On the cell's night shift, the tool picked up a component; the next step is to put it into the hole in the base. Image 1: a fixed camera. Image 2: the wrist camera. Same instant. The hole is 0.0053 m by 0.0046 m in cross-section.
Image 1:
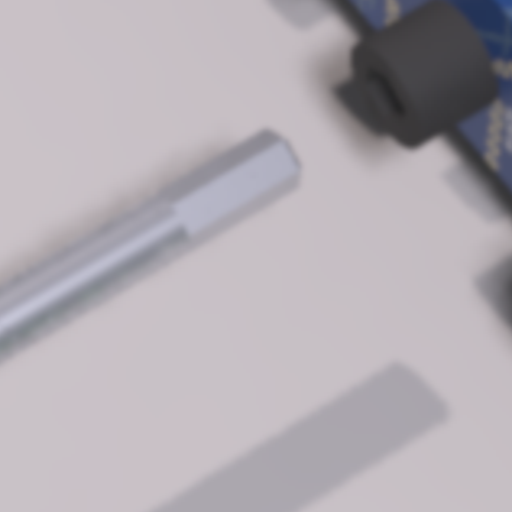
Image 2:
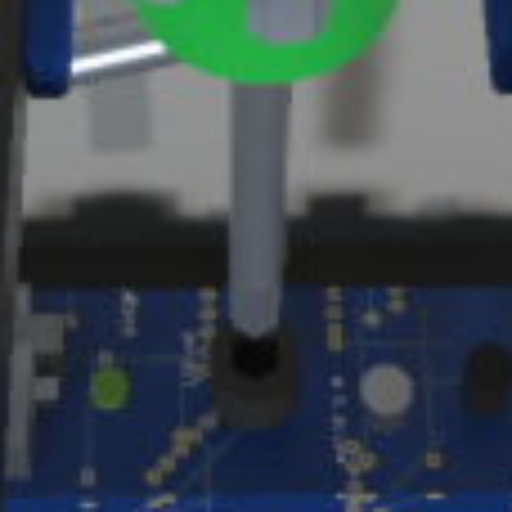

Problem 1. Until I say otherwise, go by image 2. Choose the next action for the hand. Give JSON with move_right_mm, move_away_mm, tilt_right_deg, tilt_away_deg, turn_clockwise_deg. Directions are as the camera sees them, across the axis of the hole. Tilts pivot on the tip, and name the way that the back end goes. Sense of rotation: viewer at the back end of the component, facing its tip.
{"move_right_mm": 0.0, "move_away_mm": 0.0, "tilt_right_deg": 0, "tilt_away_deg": 0, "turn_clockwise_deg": 0}
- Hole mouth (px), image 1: (385, 96)
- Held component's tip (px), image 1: (285, 155)
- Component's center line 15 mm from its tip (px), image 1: (113, 257)
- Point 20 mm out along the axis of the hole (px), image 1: (158, 231)
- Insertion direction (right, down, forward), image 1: [0.83, -0.46, 0.32]
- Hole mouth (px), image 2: (254, 354)
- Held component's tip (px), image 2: (255, 313)
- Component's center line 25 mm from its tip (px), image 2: (258, 183)
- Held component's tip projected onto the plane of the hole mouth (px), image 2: (254, 354)
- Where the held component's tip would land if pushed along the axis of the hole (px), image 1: (385, 96)
